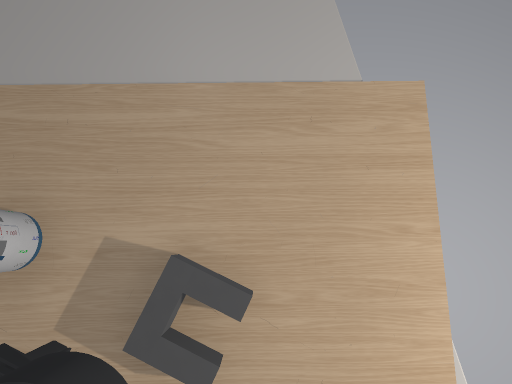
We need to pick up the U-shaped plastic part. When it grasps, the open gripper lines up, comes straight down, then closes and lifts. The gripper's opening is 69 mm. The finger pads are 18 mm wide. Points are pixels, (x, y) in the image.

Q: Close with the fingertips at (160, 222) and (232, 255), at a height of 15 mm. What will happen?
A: The fingers miss it, and close on air.
